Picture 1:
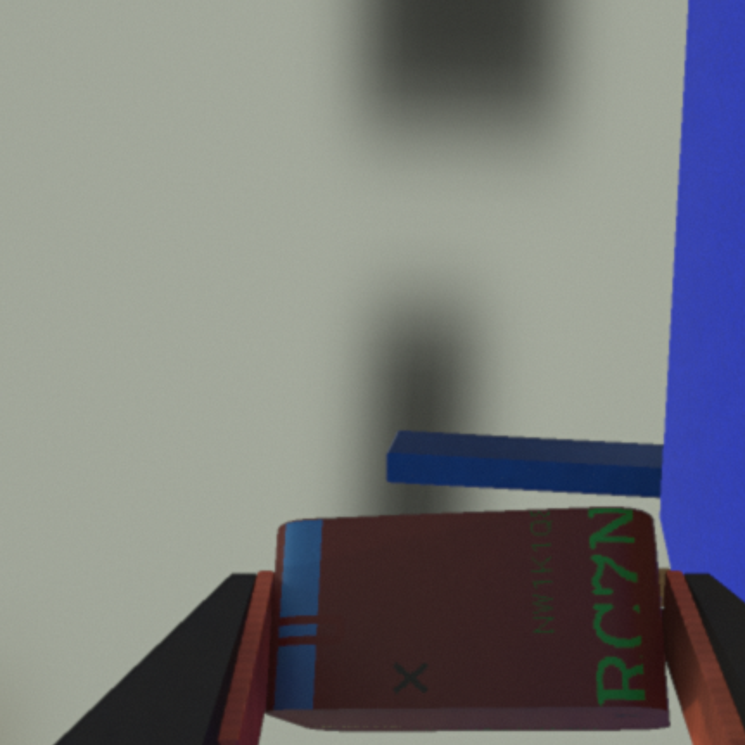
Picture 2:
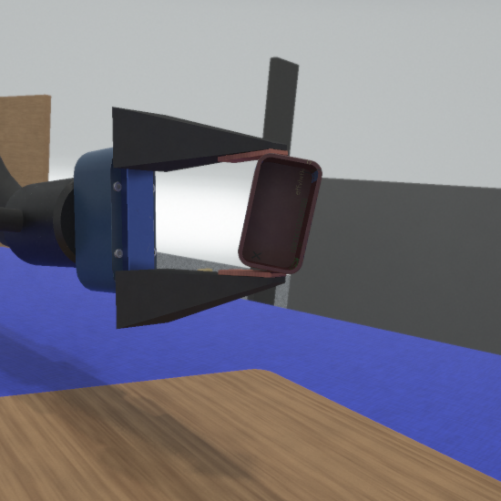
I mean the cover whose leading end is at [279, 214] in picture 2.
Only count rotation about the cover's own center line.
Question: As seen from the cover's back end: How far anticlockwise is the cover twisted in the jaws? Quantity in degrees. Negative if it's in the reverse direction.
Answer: 12

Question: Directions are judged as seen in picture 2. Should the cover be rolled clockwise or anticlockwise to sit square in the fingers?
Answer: Anticlockwise
